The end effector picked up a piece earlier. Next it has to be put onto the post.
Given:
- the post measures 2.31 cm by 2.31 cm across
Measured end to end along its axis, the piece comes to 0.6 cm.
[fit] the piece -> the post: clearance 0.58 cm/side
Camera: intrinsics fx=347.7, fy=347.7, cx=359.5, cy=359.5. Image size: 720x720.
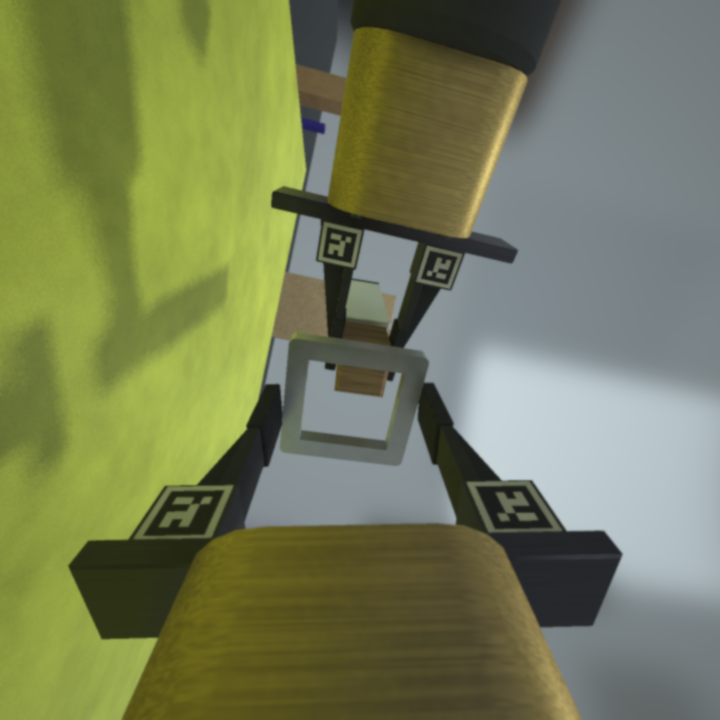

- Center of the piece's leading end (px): x=350, y=399
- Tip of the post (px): x=362, y=374
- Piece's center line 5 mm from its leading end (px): x=350, y=406
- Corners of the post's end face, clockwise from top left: x=345, y=352, x=387, y=358, x=379, y=395, x=338, y=390
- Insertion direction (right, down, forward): [-0.02, -0.42, 0.91]
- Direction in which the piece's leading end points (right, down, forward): [-0.02, -0.42, 0.91]
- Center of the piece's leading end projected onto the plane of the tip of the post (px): x=350, y=372
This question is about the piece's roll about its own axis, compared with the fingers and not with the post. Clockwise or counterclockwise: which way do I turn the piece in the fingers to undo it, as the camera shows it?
counterclockwise
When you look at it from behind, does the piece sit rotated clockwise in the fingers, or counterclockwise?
clockwise
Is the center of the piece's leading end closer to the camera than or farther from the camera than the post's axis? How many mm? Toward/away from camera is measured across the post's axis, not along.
Closer, 1 mm
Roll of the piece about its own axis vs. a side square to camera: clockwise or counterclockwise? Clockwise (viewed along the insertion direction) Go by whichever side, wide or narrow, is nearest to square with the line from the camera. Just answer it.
Clockwise
